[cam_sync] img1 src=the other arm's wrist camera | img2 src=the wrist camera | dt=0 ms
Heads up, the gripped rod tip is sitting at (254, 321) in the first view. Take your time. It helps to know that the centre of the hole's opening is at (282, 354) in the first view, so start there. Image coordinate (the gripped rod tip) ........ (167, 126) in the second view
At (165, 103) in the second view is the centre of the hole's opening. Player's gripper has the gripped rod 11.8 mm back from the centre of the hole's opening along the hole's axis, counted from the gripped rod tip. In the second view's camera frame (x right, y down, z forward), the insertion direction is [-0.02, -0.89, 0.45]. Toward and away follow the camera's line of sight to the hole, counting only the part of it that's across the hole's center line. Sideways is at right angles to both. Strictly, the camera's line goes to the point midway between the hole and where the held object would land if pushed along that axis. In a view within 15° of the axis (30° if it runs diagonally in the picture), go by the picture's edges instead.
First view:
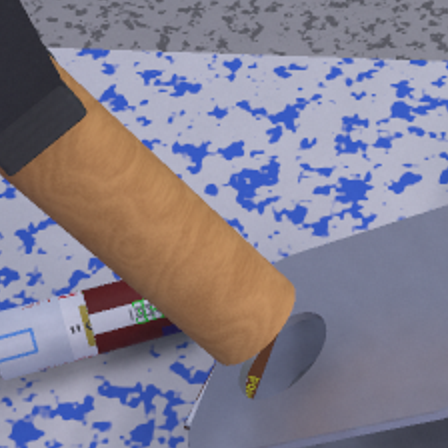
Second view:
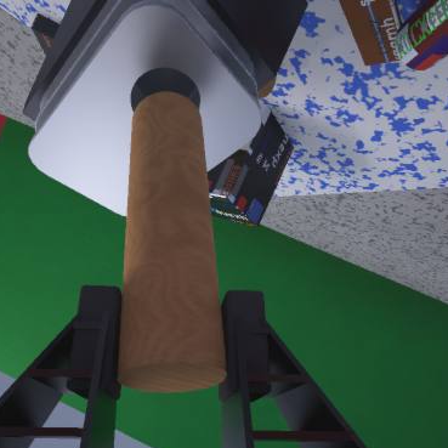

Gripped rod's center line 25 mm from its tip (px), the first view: (182, 257)
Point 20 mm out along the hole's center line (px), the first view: (230, 303)
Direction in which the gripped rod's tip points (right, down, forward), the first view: [0.63, 0.61, 0.49]
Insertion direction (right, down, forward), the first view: [0.58, 0.63, 0.51]
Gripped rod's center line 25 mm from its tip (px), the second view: (168, 174)
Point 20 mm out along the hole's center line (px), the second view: (165, 139)
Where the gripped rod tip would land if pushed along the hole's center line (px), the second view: (167, 105)
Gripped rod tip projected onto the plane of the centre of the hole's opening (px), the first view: (283, 351)
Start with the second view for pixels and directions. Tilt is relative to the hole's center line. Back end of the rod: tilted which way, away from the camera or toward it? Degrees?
Toward the camera, 3°
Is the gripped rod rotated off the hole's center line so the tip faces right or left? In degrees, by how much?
1° left
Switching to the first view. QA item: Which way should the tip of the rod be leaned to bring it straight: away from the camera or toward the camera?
The tip should be leaned 2° away from the camera.
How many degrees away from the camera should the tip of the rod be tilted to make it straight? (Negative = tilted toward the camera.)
2°
